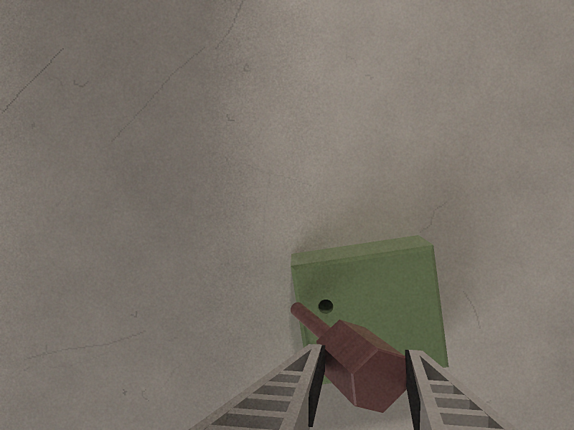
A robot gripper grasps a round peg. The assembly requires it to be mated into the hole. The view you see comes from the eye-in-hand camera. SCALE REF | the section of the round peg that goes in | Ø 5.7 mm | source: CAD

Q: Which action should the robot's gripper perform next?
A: Swing the round peg's rear end 21° left and 4° towards the camera, pivoting on its tip. Shift the round peg 11.6 mm right and 1.6 mm away from the camera. Then guide it straight in.
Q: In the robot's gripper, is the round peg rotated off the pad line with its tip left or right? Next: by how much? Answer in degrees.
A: 29° left
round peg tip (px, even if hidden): (296, 308)
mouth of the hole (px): (325, 307)
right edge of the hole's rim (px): (333, 306)
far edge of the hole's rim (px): (326, 314)
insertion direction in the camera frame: [0.02, -0.11, 0.99]
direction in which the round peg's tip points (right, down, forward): [-0.34, -0.15, 0.93]
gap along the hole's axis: 4.8 mm
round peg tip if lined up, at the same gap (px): (326, 310)
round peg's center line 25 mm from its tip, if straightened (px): (296, 329)
